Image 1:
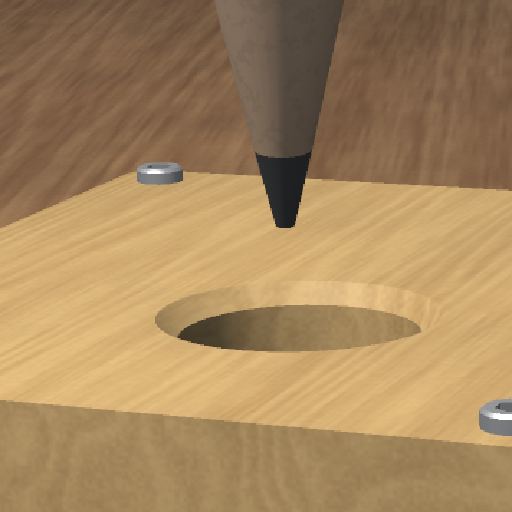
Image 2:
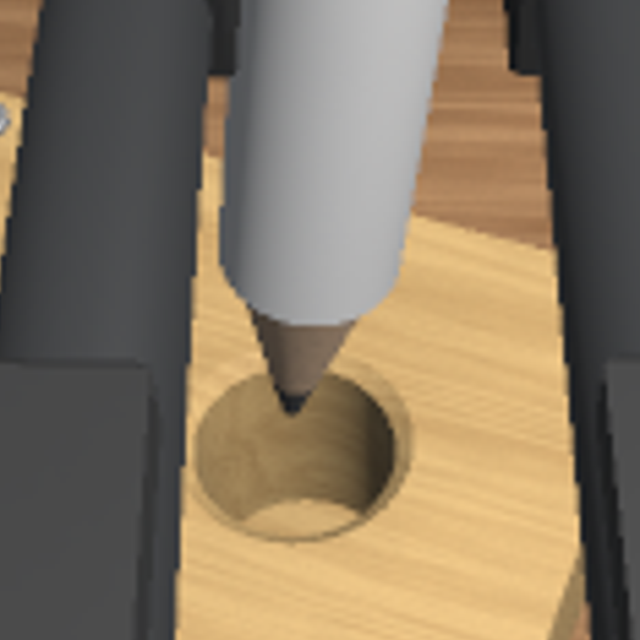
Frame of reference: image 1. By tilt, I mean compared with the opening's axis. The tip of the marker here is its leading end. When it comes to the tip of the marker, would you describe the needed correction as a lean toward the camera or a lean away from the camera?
Toward
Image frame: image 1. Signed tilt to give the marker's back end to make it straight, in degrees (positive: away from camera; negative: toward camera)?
+6°
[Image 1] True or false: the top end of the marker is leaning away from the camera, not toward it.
False
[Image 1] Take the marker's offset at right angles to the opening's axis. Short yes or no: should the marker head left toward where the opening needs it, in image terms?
No
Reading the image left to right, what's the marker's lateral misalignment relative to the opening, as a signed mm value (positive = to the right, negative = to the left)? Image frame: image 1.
-1.1 mm
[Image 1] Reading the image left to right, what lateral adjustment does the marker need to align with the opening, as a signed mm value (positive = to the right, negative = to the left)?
+1.1 mm
